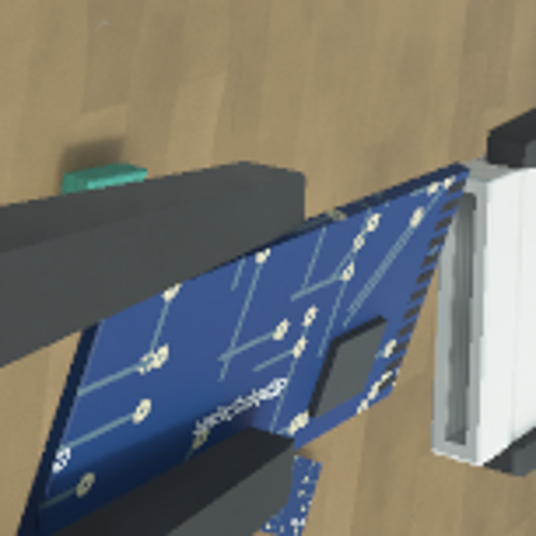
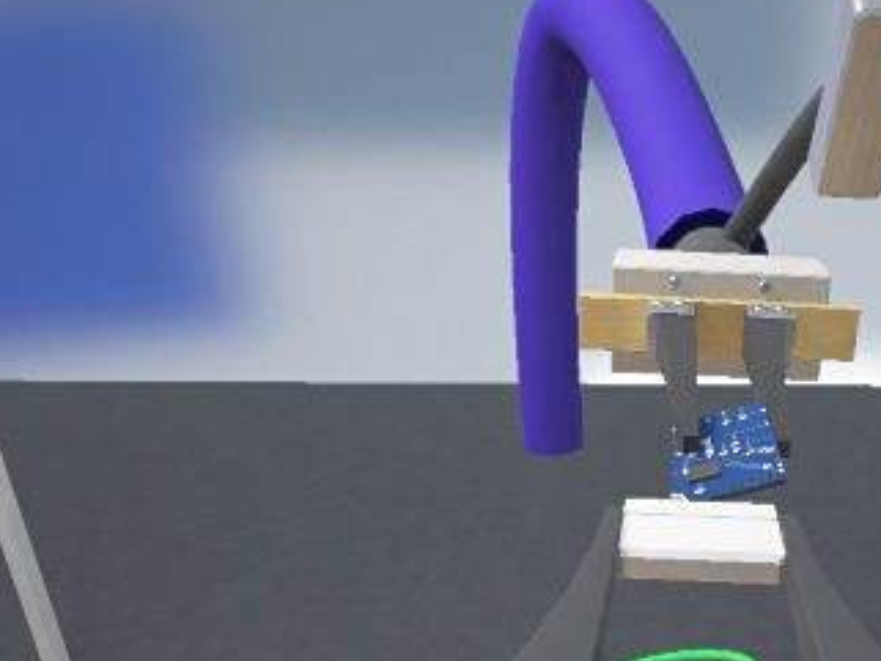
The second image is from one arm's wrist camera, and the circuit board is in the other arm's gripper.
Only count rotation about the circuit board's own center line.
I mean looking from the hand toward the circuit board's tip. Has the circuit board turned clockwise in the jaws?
yes

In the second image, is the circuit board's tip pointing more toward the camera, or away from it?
toward
